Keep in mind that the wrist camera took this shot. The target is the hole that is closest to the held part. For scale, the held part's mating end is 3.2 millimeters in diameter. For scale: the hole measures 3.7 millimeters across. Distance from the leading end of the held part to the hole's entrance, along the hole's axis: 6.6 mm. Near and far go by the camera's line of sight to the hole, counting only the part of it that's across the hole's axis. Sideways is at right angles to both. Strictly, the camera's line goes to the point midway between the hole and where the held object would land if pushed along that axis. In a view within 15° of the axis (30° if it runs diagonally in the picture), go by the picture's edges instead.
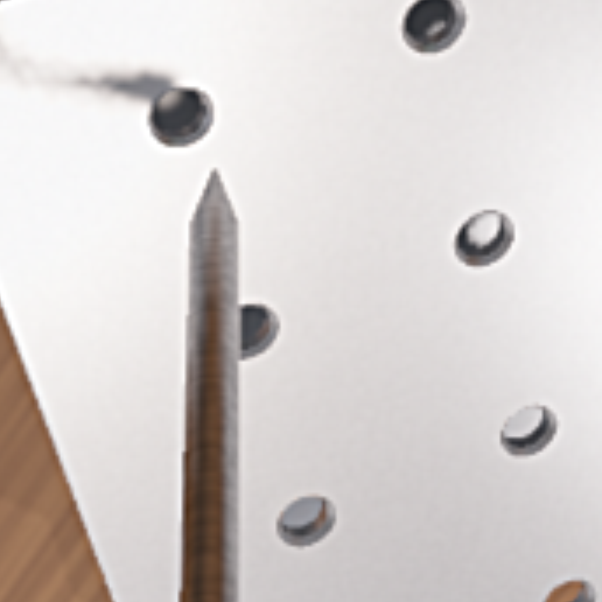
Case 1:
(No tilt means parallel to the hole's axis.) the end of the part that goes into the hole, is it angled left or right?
right

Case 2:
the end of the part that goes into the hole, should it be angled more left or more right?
left

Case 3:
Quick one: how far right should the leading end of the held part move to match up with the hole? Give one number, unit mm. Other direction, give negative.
-0.2

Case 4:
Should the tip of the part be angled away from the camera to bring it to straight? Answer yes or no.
yes

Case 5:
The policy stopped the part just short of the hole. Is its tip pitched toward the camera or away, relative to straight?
Its tip is pitched toward the camera.

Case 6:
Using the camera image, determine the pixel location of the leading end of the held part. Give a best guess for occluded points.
(214, 170)

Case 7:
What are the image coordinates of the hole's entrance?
(181, 117)

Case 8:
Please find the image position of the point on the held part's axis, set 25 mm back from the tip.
(210, 497)

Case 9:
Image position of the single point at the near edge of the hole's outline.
(169, 96)

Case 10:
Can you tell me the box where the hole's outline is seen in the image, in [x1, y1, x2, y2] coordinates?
[154, 92, 208, 142]

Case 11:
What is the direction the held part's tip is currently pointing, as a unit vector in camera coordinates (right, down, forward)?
[0.01, -0.66, 0.76]

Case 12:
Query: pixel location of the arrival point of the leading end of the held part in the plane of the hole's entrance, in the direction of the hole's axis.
(188, 124)

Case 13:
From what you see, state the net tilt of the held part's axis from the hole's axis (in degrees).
23°
